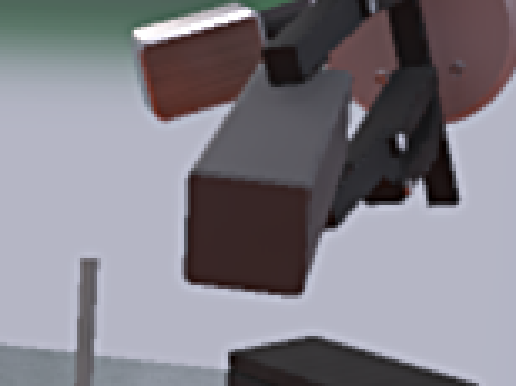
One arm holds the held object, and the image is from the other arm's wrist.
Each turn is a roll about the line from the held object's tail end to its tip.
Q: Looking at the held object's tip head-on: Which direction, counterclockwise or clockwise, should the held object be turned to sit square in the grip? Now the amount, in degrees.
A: counterclockwise, 16°

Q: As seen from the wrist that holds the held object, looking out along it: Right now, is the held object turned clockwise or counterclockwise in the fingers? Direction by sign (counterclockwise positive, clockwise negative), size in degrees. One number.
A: 16

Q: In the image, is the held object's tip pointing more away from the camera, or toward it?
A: toward
